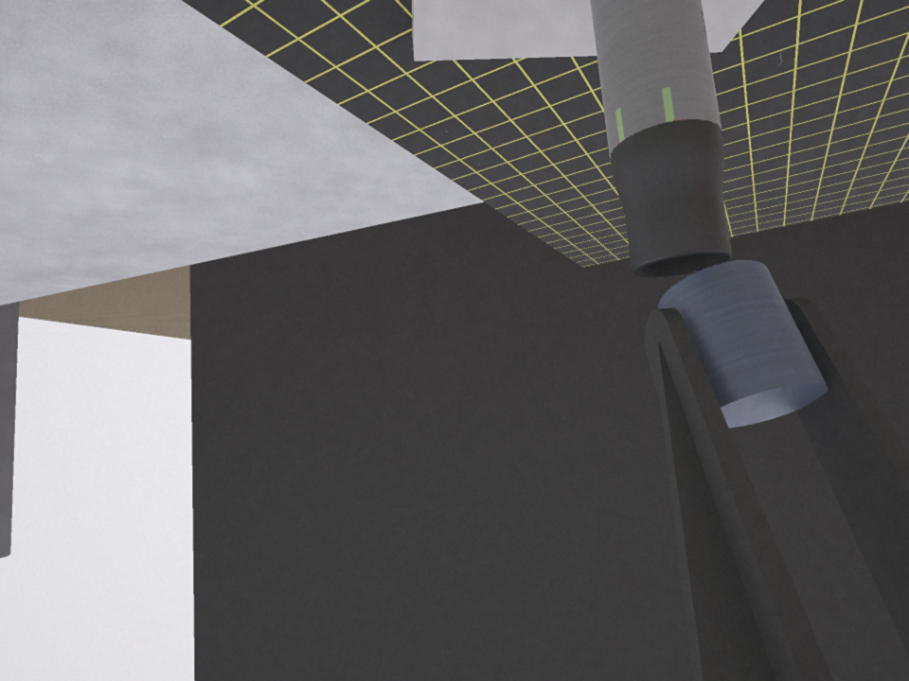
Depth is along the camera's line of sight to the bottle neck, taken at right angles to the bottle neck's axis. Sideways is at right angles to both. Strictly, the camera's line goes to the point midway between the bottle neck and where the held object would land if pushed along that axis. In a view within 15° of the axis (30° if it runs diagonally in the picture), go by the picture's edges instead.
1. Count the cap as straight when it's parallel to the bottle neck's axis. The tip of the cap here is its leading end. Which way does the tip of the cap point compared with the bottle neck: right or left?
Left
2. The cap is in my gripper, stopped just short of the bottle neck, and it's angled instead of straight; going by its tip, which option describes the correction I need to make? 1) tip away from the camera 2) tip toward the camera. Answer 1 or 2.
2
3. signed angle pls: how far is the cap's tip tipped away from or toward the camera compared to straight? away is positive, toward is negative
+15.9°
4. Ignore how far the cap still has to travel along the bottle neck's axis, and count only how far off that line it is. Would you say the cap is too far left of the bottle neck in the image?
No
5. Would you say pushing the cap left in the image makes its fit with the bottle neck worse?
No
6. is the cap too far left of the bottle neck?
no
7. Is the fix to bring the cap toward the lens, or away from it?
Toward the lens, 8 mm.
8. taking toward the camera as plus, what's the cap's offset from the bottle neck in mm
-8 mm
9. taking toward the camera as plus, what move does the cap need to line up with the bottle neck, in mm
+8 mm
